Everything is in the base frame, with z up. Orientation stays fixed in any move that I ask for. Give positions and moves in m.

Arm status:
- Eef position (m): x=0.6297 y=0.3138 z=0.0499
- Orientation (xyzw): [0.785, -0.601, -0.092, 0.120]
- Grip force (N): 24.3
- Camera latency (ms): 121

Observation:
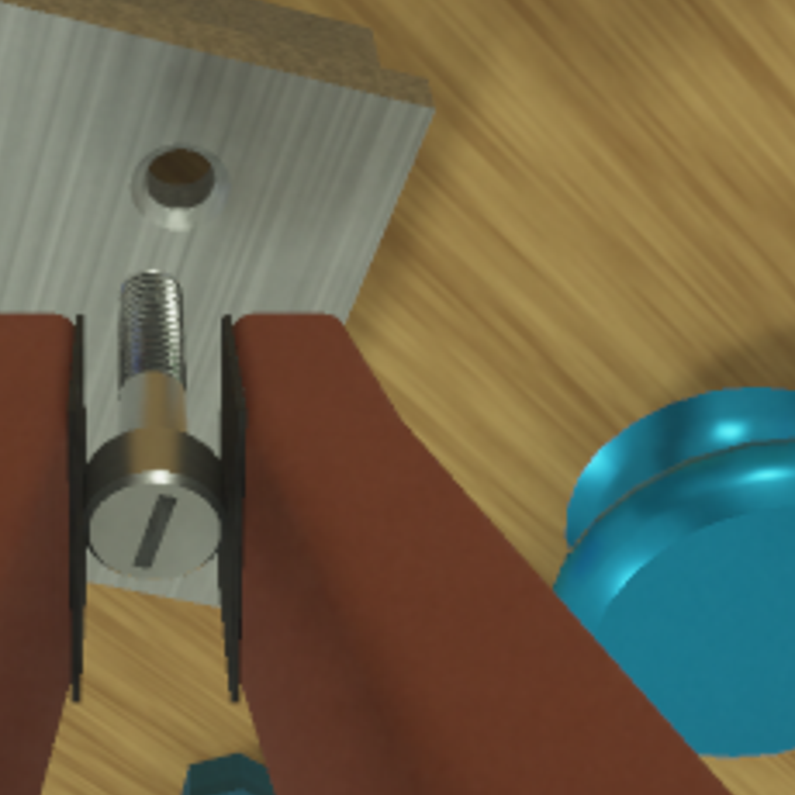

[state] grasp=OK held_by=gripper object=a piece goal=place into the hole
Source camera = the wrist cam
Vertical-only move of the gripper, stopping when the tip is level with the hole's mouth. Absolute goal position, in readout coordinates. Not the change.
x=0.6297 y=0.3138 z=0.0380

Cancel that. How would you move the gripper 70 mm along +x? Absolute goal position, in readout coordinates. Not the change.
x=0.6997 y=0.3138 z=0.0499
